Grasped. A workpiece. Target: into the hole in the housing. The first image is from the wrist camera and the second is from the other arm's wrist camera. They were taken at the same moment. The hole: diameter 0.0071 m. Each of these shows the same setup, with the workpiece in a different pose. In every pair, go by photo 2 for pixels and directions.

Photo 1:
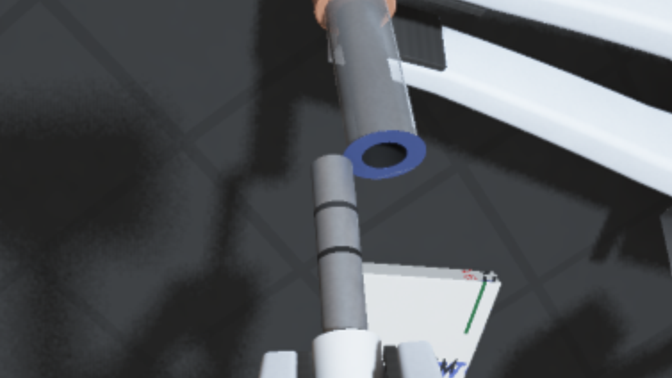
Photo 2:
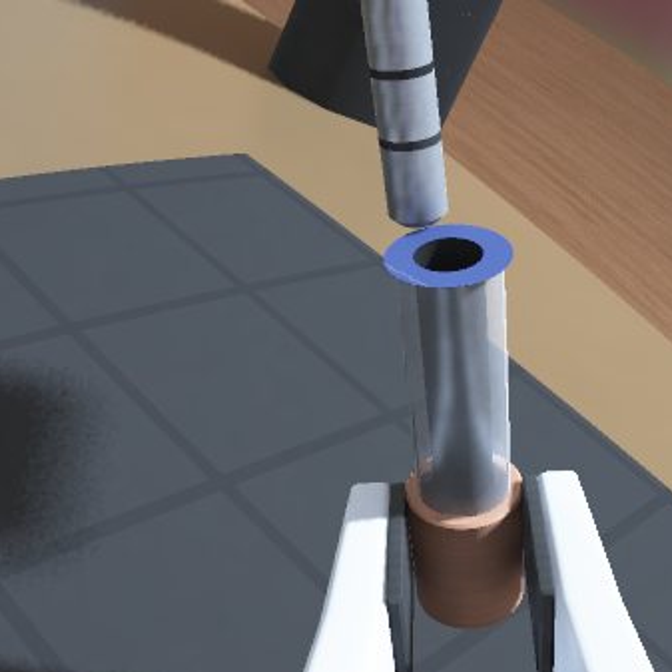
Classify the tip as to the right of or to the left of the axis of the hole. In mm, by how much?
2.7 mm left

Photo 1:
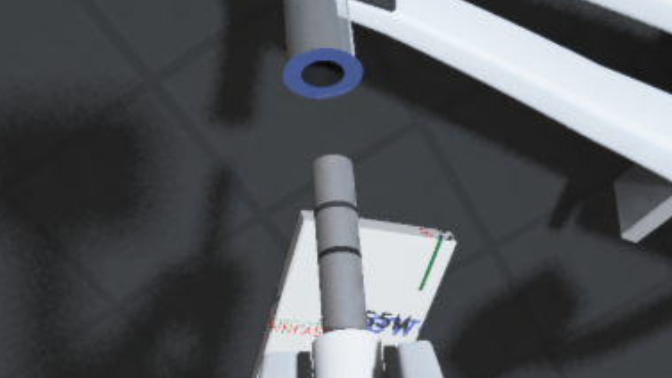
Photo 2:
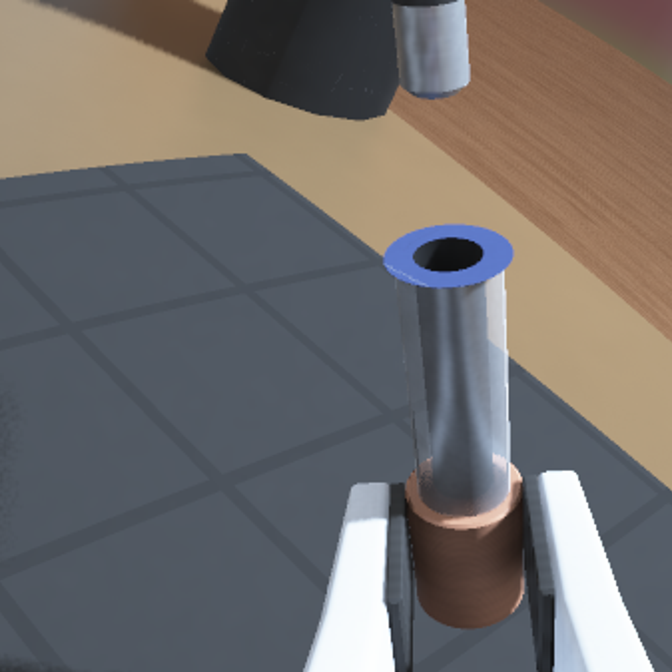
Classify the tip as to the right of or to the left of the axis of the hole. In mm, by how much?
0.0 mm

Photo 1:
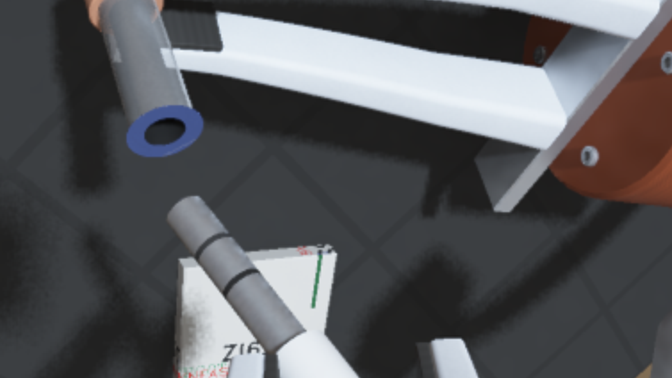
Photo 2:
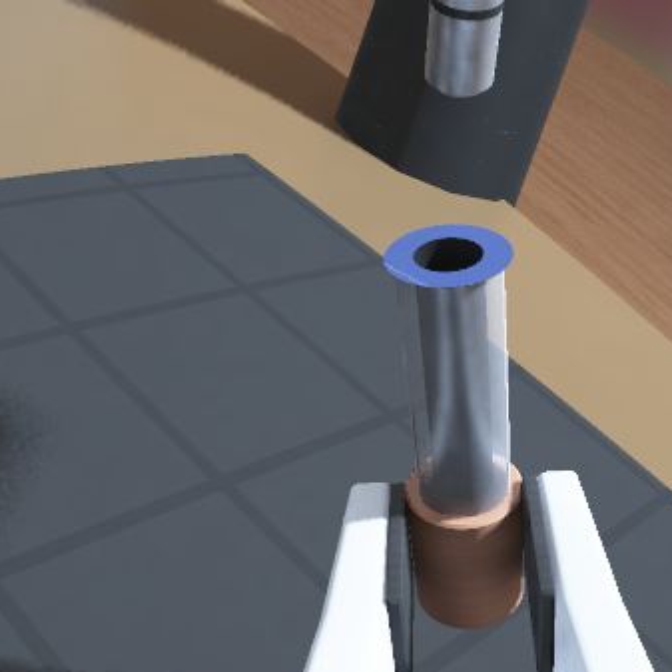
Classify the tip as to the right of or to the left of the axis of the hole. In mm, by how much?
2.1 mm right

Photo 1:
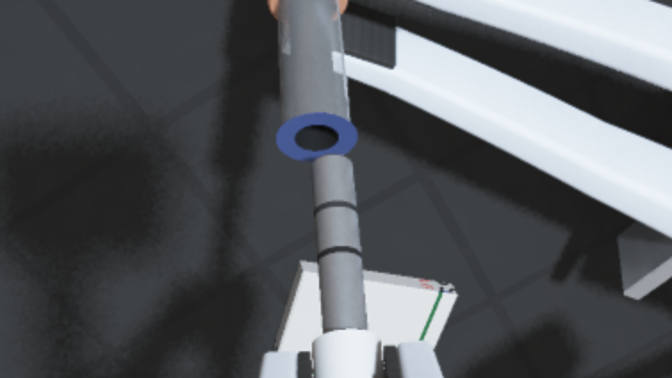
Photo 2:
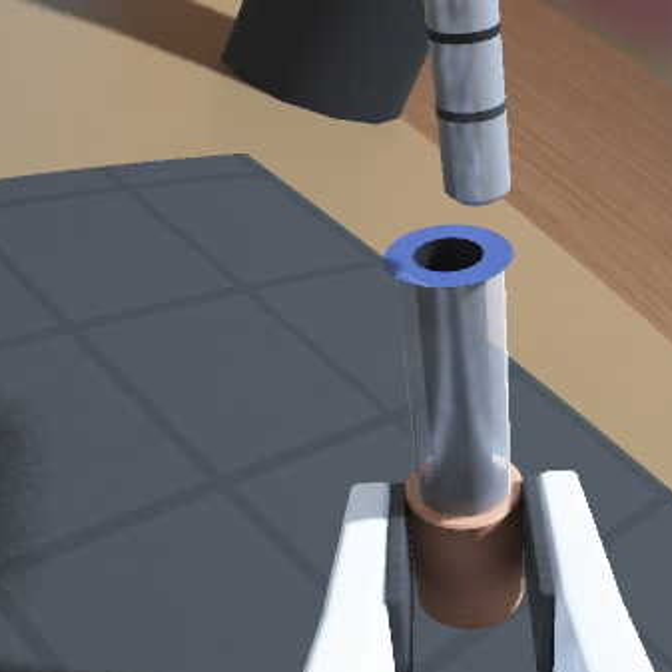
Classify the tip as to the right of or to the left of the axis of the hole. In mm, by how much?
3.3 mm right

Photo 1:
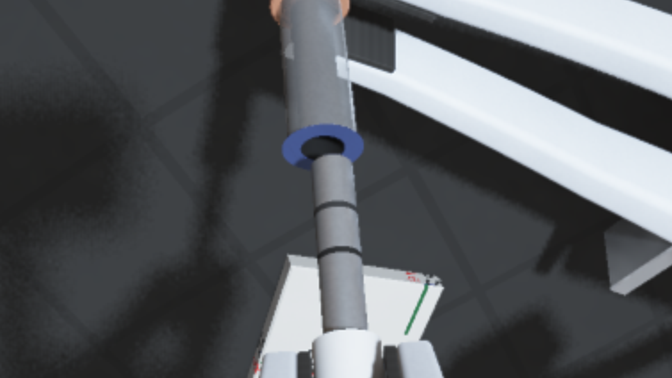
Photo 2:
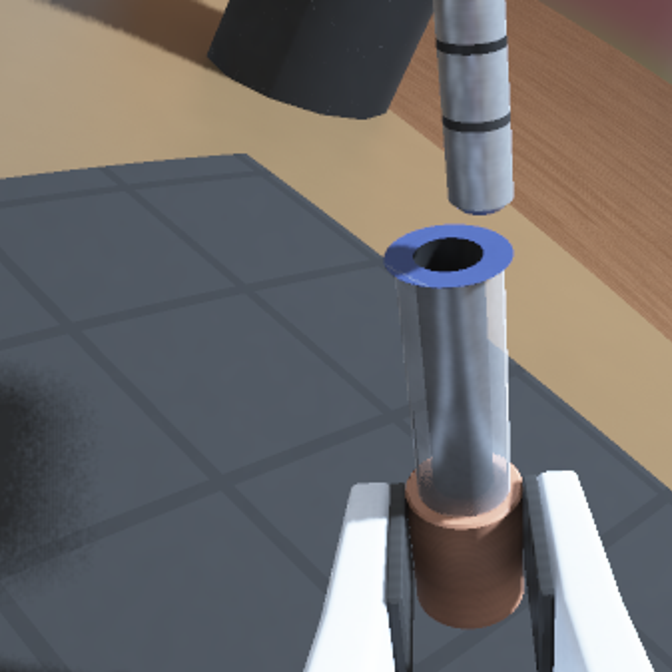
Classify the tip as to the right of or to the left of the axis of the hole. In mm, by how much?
3.5 mm right

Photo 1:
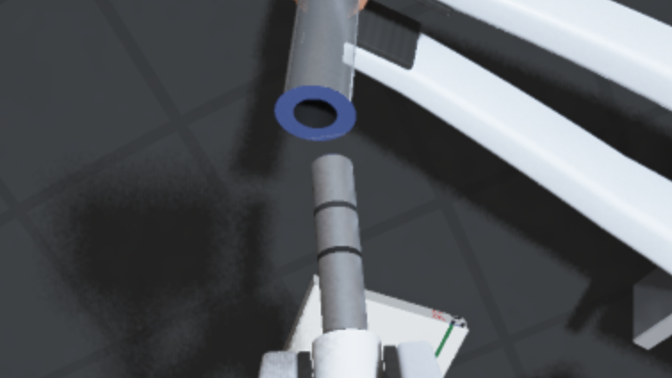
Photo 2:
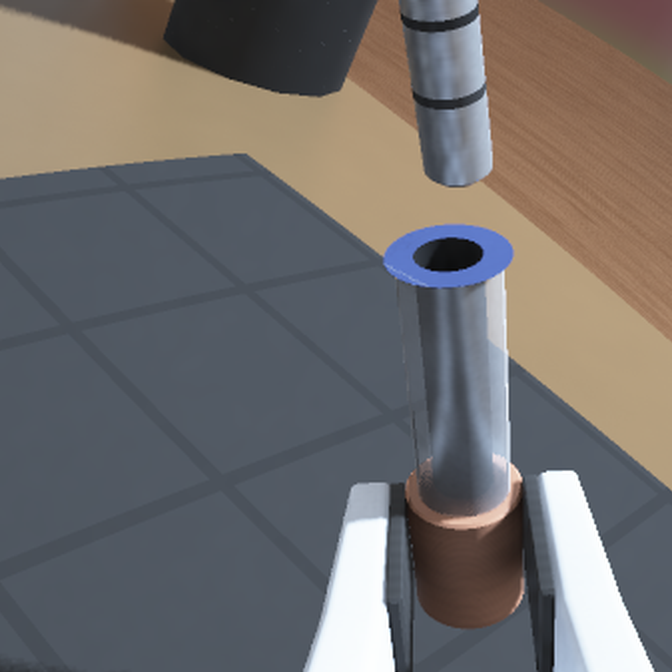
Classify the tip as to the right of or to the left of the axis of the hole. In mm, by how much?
1.6 mm right
